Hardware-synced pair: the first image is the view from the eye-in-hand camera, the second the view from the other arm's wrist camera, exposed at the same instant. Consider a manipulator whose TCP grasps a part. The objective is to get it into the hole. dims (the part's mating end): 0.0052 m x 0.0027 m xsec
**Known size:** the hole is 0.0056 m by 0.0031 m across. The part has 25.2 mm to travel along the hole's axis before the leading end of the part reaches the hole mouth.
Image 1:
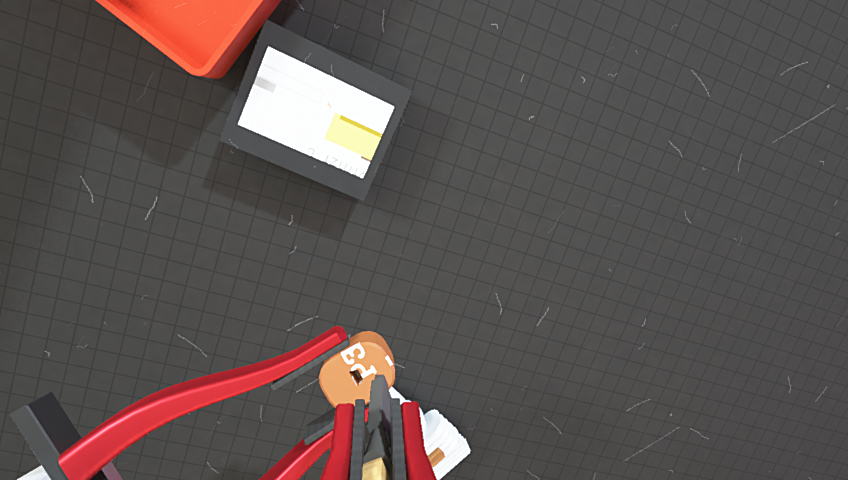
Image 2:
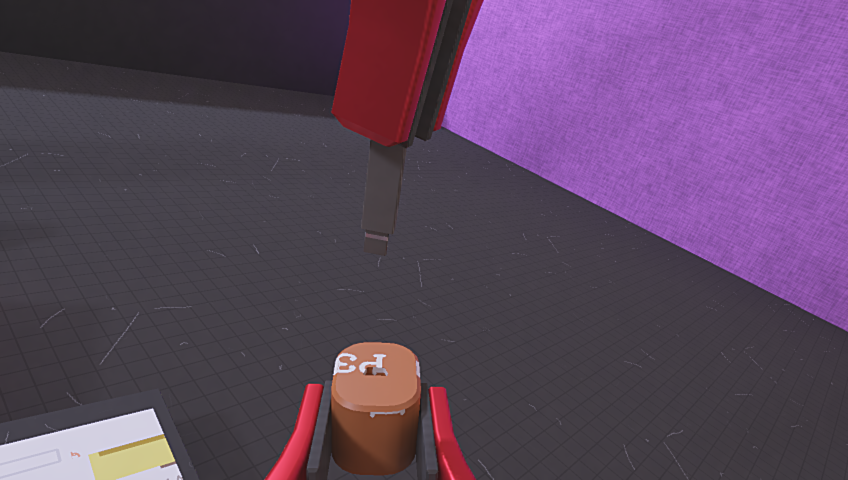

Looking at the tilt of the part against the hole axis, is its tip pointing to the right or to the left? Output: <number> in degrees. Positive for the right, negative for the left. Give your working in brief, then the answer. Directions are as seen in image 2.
Tip at (375, 251)
20 mm back along its center line: (385, 167)
If it were straight, that would be at (378, 164)
The difference has a component of 7.2 px to the right
At about 4.78 px/mm, that's 7.2 / 4.78 = 1.5 mm
Its rear end leans asin(1.5 / 20) = 4° that way, so its tip points to the left
=> -4
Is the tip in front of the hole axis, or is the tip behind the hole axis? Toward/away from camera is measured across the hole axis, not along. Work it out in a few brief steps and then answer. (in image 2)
Image 2: tip at (375, 251), hole at (375, 371)
Image 1: tip at (382, 381), hole at (356, 376)
Let g be the gap along the axis, d the offset away from image 2's camera, and s the offset to the right in image 2
s ≈ -1.1 mm
In image 2 it looks 26.2 mm out along the axis: 0.8 g + 0.6 d = 26.2
In image 1 it looks 0.5 mm out along the axis: 0.29 g - 0.58 d + 0.76 s = 0.5
Solving: g = 25.1 mm, d = 10.2 mm
=> Behind
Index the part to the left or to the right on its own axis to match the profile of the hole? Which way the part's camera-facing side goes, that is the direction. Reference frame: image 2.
Right
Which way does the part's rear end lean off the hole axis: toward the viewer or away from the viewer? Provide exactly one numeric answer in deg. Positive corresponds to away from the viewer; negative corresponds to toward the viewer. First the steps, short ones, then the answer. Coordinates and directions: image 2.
If it were straight, the part would be seen about 66° from end-on
It's seen about 61° from end-on
Its rear end leans 66 - 61 = 5° toward the viewer, so its tip points away from the viewer
=> -5
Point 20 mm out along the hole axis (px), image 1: (354, 396)
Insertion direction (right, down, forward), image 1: [-0.08, -0.04, 1.00]
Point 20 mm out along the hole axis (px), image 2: (378, 293)
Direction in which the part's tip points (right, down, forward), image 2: [-0.15, 0.88, 0.45]
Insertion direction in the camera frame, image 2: [-0.07, 0.92, 0.39]
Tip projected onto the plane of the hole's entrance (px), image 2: (371, 345)
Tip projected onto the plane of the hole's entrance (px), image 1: (381, 358)
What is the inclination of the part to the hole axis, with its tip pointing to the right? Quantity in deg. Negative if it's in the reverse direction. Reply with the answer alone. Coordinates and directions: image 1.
1
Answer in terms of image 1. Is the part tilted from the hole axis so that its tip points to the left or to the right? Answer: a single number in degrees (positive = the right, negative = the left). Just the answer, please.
1
